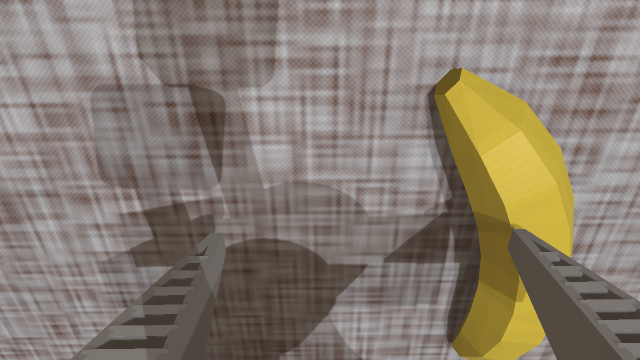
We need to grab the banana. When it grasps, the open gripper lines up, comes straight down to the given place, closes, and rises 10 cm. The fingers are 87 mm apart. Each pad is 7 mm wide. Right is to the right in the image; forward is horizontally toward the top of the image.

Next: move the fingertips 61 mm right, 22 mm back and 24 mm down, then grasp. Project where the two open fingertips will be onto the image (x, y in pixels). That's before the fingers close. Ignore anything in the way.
(403, 244) and (631, 242)

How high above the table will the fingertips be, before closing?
8 mm

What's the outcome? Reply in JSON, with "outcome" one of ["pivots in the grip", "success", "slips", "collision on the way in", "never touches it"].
{"outcome": "success"}
